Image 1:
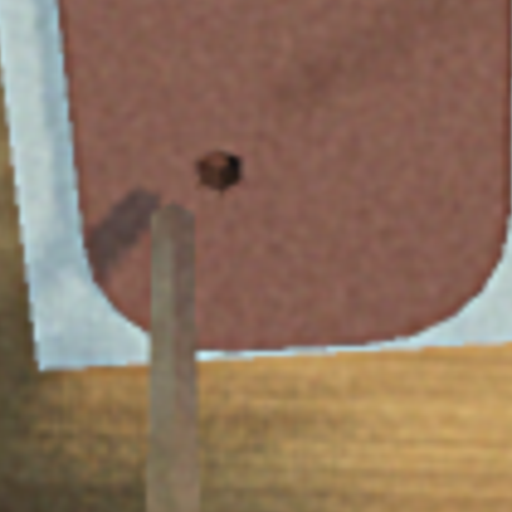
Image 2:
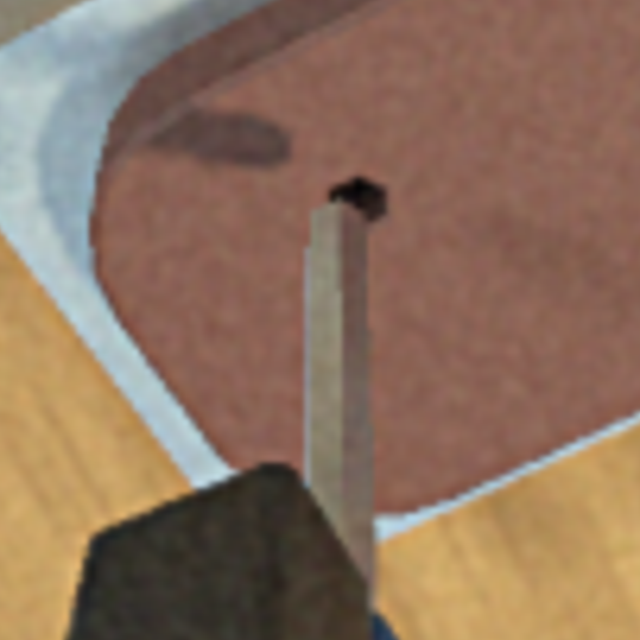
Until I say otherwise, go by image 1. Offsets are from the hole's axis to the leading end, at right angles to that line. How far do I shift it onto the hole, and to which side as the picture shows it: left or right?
3.5 mm to the right
